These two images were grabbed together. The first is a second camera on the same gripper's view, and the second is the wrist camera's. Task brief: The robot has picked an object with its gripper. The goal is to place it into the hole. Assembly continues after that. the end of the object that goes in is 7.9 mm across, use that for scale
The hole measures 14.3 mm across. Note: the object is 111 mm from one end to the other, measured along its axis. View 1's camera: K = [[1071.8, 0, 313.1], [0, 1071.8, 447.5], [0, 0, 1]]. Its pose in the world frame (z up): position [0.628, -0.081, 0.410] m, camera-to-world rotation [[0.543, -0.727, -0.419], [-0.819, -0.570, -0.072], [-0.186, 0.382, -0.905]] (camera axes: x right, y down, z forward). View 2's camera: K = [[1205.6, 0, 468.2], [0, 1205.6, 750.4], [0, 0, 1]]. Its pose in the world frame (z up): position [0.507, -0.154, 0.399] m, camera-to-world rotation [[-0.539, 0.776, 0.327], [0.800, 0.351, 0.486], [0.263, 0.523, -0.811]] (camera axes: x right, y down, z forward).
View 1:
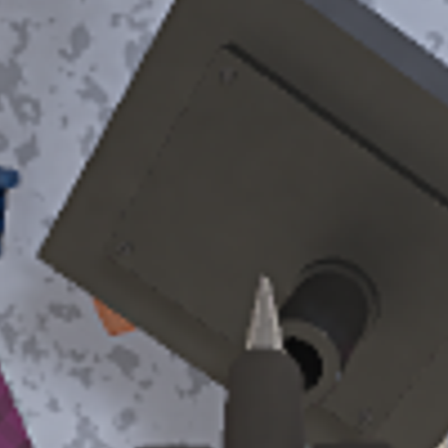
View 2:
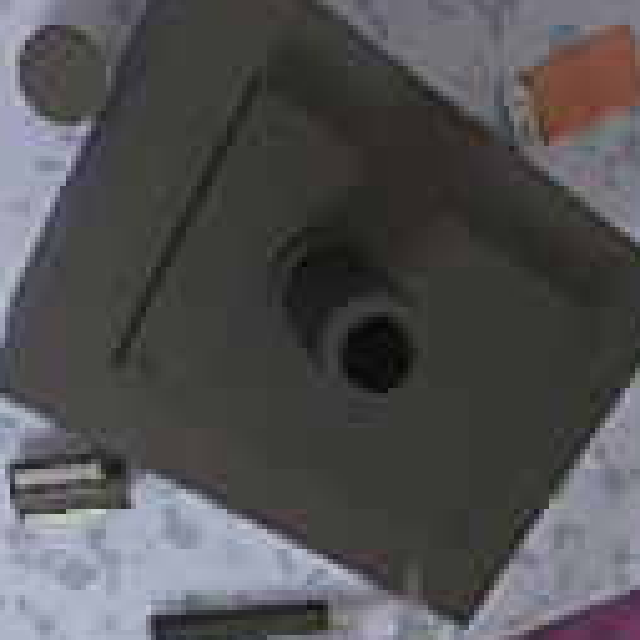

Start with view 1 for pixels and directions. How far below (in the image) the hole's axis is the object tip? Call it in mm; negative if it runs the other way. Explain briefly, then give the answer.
Tip at [264, 279], hole at [293, 365]
Gap along the axis ≈ 33.9 mm
Pushed straight in, it lands at [298, 243]
Its miss has a component of 122.4 px toward the top of the picture
Scale that way ≈ 4.17 px/mm
Offset = 122.4 / 4.17 = 29.4 mm
Answer: -29.4
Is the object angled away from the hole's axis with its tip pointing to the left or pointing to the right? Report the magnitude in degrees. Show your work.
Tip at [264, 279]
50 mm back along its center line: [264, 382]
If it were straight, that would be at [192, 355]
The difference has a component of 69.0 px to the right
At about 6.16 px/mm, that's 69.0 / 6.16 = 11.2 mm
Its back end leans asin(11.2 / 50) = 13° that way, so its tip points to the left
Answer: Left, 13°
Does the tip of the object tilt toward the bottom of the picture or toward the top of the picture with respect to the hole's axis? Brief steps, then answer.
Tip at [264, 279]
50 mm back along its center line: [264, 382]
If it were straight, that would be at [192, 355]
The difference has a component of 25.9 px toward the bottom of the picture
At about 6.03 px/mm, that's 25.9 / 6.03 = 4.3 mm
Its back end leans asin(4.3 / 50) = 5° that way, so its tip points toward the top of the picture
Answer: Up
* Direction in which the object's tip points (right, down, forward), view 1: [-0.04, -0.47, 0.88]
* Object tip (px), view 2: [414, 573]
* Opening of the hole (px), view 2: [378, 355]
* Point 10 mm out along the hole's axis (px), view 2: [389, 369]
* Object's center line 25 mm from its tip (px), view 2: [414, 625]
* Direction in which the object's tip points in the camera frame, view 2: [-0.04, -0.47, 0.88]
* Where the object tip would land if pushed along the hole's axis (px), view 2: [376, 504]
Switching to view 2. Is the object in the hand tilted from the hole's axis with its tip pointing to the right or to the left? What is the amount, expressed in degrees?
Right, 13°
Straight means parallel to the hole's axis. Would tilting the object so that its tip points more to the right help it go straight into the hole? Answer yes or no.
no
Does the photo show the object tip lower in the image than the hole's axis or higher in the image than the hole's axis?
Lower
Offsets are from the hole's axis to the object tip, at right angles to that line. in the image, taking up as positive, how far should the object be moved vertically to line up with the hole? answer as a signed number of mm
+29.4 mm
